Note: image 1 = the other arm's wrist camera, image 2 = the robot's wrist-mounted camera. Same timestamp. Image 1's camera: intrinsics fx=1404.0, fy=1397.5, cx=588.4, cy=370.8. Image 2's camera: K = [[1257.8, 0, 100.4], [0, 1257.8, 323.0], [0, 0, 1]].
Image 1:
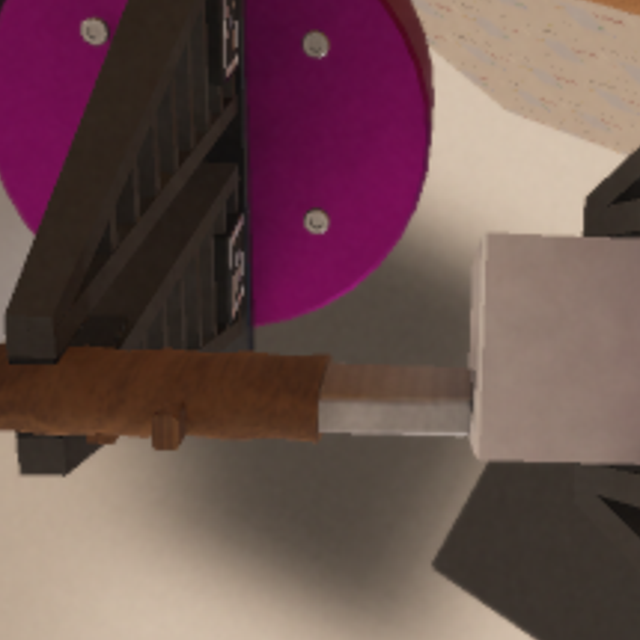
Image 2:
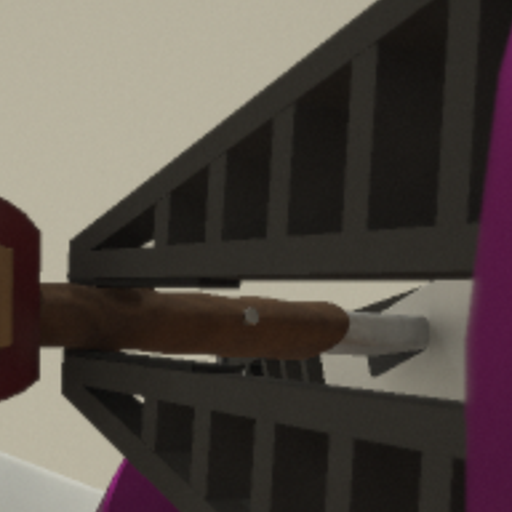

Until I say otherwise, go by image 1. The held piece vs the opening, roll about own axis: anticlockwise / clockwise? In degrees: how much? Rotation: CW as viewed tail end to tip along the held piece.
Clockwise, 15 degrees
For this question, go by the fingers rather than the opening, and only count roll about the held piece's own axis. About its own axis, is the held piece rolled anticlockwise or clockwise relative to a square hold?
Anticlockwise
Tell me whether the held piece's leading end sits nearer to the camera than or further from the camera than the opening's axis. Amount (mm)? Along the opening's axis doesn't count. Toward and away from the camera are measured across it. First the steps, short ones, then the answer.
Image 1: tip at [470, 401], opening at [472, 391]
Image 2: tip at [399, 337], opening at [396, 348]
Let g be the gap along the axis, d the offset away from image 1's camera, and s the offset downward in image 1
s ≈ 1.2 mm
In image 1 it looks 0.2 mm out along the axis: 1.0 g + 0.03 d = 0.2
In image 2 it looks -0.3 mm out along the axis: 0.79 g - 0.55 d + 0.25 s = -0.3
Solving: g = 0.2 mm, d = 1.3 mm
Answer: Further, 1.3 mm
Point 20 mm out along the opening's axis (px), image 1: [293, 385]
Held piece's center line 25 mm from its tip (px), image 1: [248, 394]
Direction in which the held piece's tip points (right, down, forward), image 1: [0.99, 0.03, 0.11]
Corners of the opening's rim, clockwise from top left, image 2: [365, 349], [424, 314], [431, 346], [371, 380]
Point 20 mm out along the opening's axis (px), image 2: [276, 341]
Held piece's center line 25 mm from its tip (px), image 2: [246, 327]
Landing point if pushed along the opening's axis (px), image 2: [400, 337]
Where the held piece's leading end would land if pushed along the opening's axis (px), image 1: [471, 401]
